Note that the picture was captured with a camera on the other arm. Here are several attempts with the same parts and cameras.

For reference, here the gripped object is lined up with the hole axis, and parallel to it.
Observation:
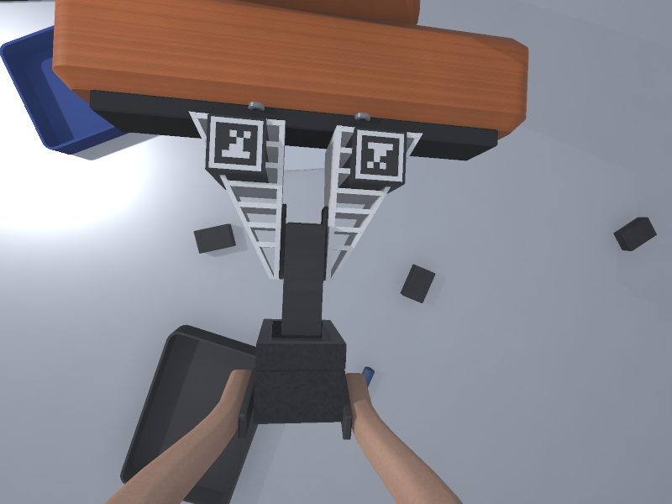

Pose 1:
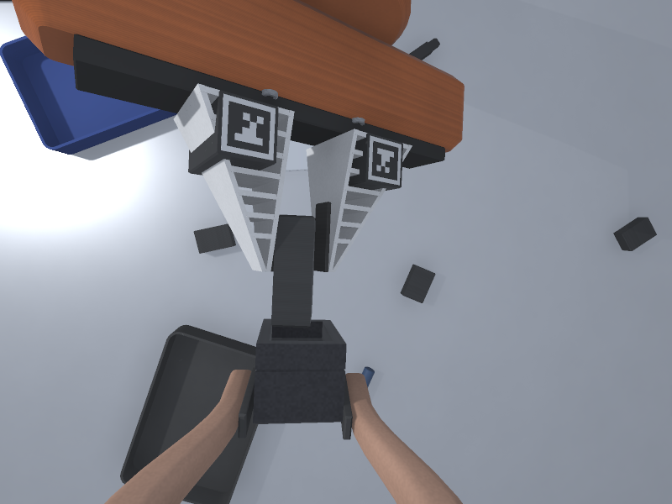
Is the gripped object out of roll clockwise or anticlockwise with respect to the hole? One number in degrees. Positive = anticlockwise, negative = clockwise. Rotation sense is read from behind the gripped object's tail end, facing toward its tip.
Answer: -6
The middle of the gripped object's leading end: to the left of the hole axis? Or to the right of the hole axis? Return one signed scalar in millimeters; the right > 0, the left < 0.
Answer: -2.3
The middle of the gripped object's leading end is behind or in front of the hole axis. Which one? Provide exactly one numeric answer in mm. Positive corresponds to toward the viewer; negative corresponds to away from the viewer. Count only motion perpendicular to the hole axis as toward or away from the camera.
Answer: -2.3
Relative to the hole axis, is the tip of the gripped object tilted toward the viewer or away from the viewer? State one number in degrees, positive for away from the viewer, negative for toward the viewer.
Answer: 0
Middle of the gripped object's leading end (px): (293, 320)

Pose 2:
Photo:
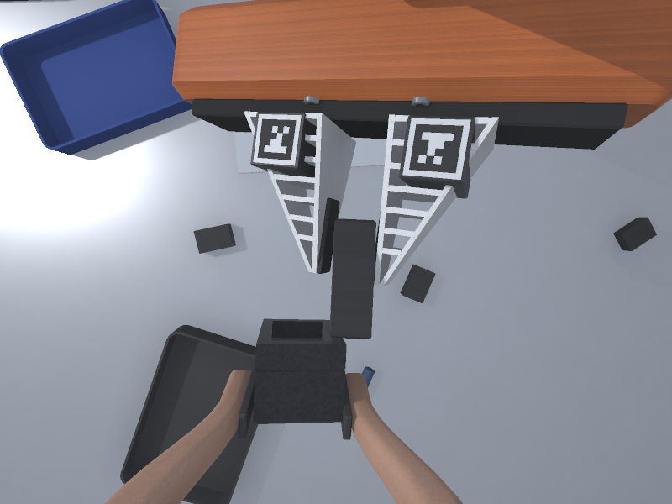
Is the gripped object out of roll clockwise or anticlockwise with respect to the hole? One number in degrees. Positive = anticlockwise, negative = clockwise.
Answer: -7
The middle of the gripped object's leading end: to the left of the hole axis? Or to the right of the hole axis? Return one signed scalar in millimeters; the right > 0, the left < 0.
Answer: 16.9
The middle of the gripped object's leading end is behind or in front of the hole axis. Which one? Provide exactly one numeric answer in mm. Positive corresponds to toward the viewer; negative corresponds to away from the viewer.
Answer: 5.2
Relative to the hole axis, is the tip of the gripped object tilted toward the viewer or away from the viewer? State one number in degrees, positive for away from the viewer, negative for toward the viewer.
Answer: 0
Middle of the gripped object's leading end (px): (348, 330)

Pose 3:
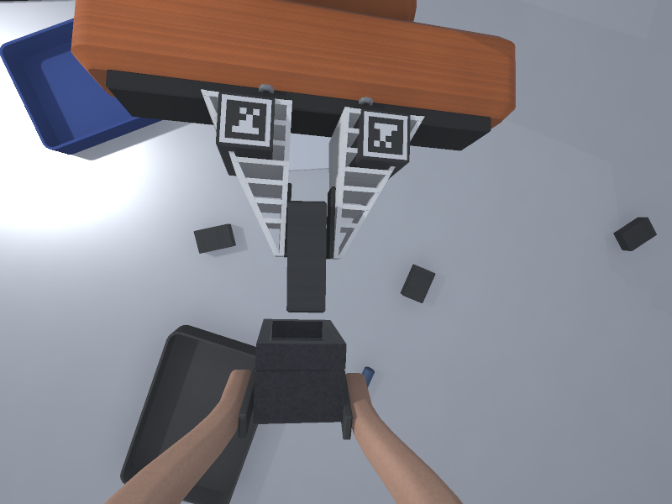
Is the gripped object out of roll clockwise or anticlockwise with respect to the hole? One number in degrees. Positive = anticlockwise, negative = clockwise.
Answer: -7
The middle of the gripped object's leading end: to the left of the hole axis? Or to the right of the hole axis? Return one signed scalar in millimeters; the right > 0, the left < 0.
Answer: 2.6
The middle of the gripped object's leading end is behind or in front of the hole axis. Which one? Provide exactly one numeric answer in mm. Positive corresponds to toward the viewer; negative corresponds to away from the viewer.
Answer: -2.6
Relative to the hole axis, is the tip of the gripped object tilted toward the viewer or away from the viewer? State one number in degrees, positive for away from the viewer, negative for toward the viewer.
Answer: 1
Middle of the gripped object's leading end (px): (307, 306)

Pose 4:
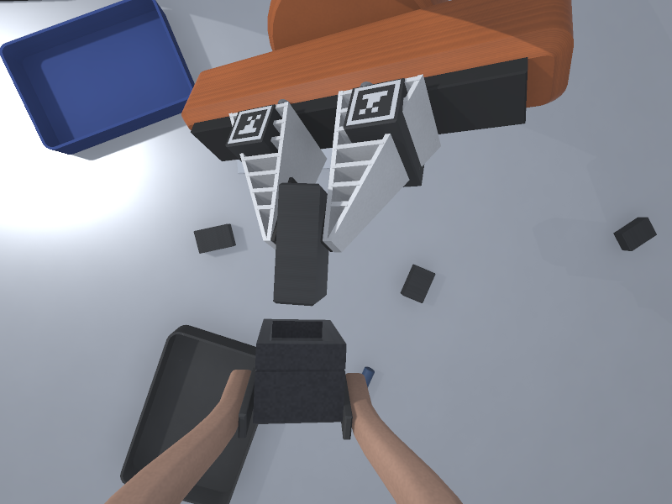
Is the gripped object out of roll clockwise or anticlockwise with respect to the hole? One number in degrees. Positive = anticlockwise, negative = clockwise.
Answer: -15
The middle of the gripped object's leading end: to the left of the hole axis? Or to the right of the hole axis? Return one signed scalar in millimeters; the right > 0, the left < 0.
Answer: 0.5
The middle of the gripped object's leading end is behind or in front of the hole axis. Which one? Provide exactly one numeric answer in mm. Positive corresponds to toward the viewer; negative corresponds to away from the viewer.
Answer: 7.3
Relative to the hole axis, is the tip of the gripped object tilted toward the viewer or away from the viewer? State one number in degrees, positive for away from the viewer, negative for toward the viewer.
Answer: 0
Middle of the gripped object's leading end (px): (302, 299)

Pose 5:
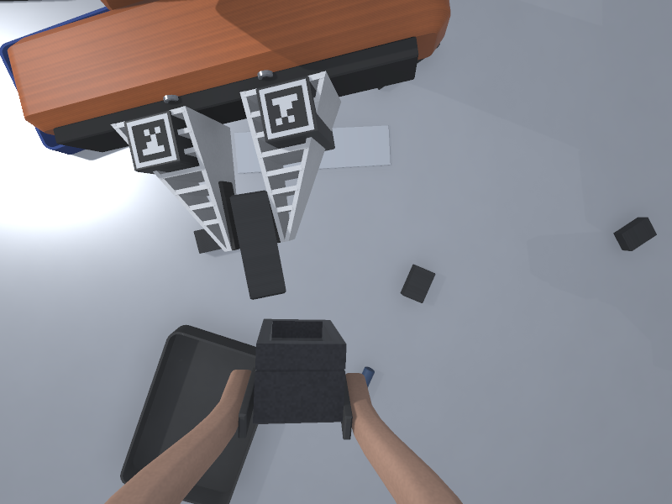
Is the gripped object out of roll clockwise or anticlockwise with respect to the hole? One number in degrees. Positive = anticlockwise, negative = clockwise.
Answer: 1
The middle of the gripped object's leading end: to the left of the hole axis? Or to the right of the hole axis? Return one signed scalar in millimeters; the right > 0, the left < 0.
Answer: -11.5
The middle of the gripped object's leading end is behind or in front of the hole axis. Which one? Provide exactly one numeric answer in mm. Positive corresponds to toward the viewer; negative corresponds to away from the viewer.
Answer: -12.6
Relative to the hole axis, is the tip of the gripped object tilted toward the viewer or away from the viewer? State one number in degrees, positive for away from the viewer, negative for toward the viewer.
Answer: 4
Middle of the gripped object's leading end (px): (269, 290)

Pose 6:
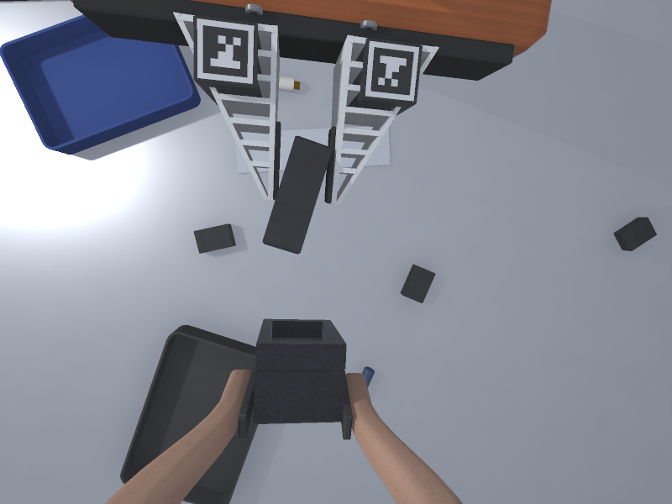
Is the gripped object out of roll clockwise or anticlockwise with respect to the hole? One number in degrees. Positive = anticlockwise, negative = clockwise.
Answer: 0
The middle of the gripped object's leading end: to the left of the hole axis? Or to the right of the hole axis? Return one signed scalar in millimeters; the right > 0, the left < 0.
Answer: -7.6
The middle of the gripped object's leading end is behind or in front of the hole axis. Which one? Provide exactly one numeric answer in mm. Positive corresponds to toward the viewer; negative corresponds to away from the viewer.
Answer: -1.2
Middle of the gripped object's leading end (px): (281, 249)

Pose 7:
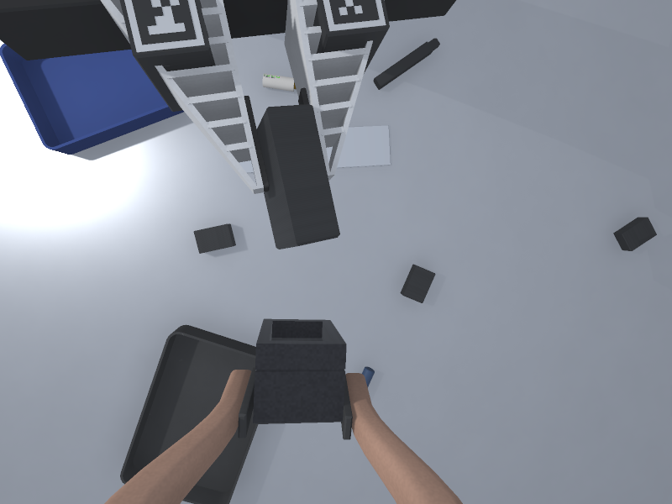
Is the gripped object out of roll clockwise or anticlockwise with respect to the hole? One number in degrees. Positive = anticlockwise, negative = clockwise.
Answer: 14
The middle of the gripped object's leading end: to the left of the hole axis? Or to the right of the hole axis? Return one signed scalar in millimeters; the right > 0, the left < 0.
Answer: 0.9
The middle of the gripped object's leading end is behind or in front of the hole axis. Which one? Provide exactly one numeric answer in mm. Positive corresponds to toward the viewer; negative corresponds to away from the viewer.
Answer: 19.9
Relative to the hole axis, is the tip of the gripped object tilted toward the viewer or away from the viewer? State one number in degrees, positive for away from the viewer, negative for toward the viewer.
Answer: 2
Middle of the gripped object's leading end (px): (306, 244)
